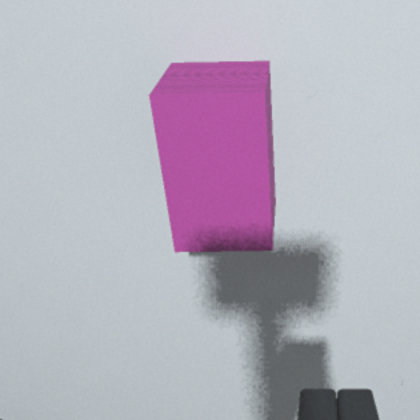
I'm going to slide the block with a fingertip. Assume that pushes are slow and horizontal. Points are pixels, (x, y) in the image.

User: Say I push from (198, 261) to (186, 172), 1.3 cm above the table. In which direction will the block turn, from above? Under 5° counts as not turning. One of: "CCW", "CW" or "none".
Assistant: CW
